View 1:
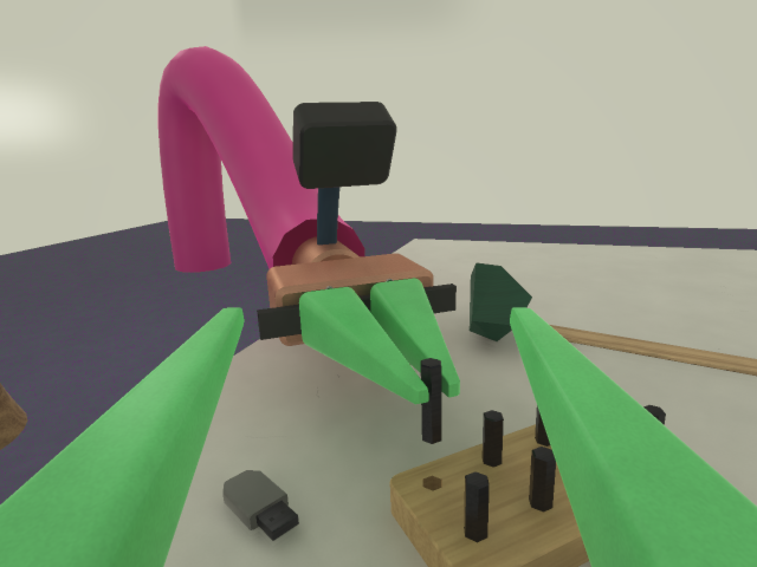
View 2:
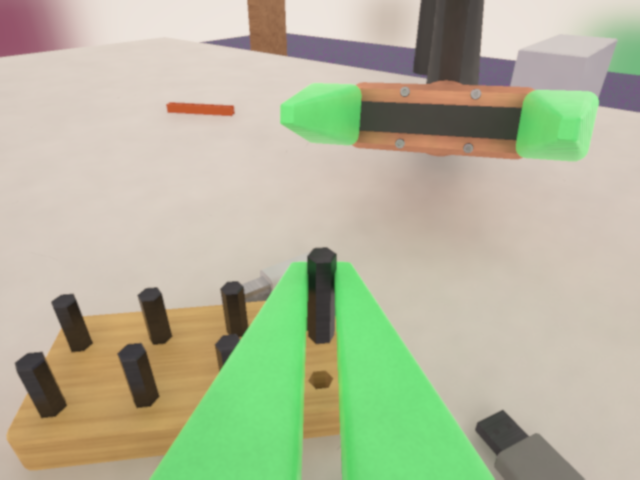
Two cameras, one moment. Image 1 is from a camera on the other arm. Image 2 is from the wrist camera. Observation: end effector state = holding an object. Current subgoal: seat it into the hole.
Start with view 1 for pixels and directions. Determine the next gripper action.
It's lined up and straight, so slide it straight in.
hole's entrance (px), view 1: (432, 483)
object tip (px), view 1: (431, 438)
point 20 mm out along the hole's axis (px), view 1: (432, 439)
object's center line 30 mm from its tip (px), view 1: (430, 367)
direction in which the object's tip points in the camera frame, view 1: [0.05, 0.96, 0.28]
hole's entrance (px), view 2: (320, 379)
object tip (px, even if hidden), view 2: (321, 336)
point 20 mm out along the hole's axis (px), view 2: (321, 337)
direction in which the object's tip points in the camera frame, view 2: [-0.01, 0.85, 0.53]
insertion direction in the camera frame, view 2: [0.00, 0.85, 0.53]
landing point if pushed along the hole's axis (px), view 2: (321, 379)
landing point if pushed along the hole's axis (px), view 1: (432, 483)
